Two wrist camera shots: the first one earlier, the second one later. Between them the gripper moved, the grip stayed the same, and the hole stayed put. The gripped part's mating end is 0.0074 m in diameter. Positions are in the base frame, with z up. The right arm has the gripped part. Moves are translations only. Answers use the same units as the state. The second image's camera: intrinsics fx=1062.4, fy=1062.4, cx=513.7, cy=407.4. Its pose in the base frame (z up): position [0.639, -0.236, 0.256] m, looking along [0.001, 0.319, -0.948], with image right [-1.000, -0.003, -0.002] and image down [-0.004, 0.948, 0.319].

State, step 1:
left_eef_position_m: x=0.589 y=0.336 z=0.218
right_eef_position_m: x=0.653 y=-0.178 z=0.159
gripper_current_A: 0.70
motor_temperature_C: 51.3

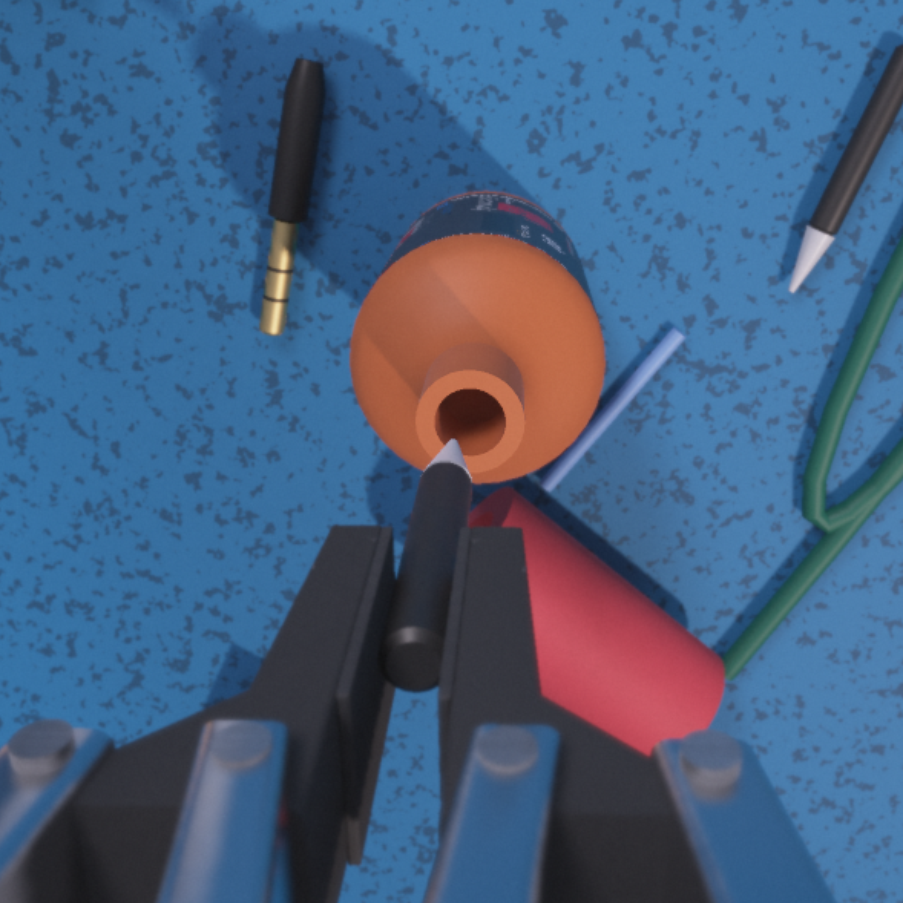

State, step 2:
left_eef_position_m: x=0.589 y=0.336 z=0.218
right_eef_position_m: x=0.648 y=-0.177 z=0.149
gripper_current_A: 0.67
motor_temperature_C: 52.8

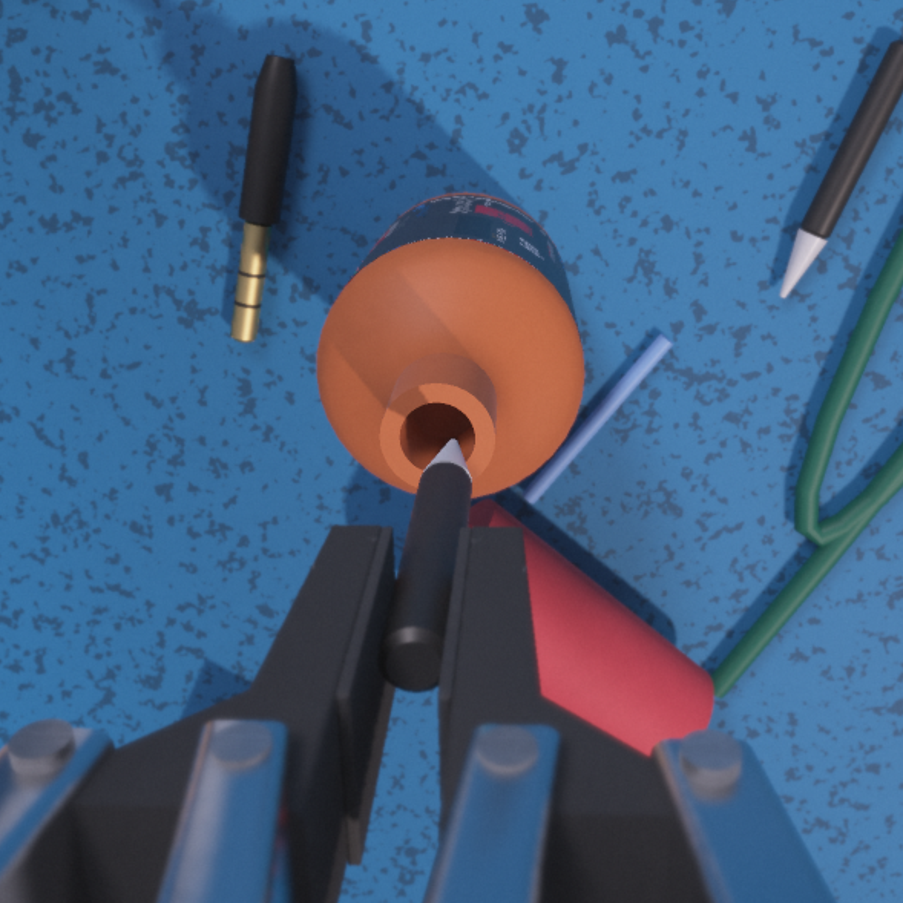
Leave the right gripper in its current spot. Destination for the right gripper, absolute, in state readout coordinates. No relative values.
x=0.648 y=-0.177 z=0.149
